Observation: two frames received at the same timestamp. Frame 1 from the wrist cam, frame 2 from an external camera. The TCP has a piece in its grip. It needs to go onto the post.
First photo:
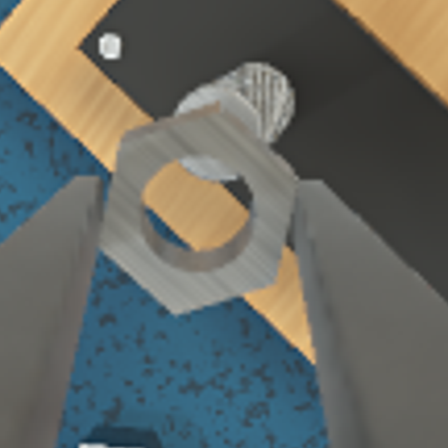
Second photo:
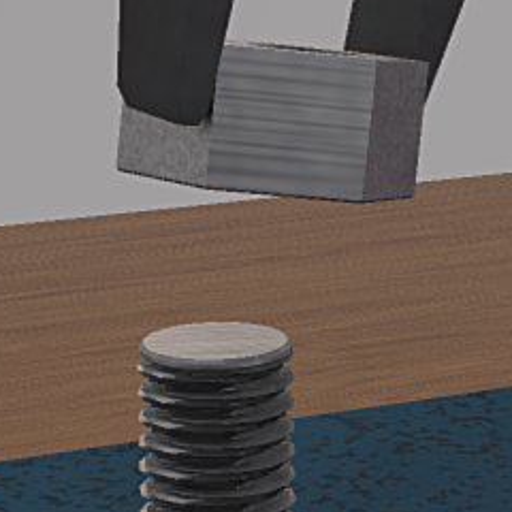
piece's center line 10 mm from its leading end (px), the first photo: (197, 210)
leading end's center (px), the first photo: (197, 196)
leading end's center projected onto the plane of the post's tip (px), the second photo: (268, 351)
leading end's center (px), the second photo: (266, 184)
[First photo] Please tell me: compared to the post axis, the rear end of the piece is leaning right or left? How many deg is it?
right, 10°
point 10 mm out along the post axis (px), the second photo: (213, 243)
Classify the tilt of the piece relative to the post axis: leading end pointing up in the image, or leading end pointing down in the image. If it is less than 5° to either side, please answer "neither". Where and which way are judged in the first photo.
neither
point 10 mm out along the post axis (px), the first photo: (204, 143)
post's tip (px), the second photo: (215, 340)
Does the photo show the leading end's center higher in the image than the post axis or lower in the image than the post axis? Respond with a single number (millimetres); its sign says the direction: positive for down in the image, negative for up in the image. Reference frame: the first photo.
7
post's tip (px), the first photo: (215, 135)
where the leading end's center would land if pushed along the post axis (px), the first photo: (215, 178)
